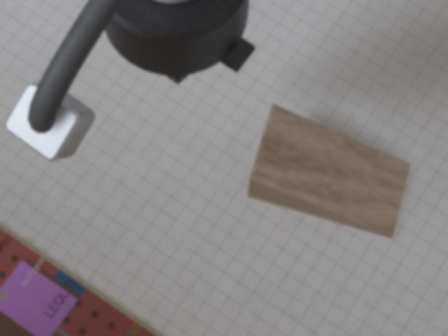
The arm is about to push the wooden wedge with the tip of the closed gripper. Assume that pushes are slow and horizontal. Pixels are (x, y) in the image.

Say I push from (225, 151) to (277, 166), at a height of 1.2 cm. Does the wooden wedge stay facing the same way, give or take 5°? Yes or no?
Yes
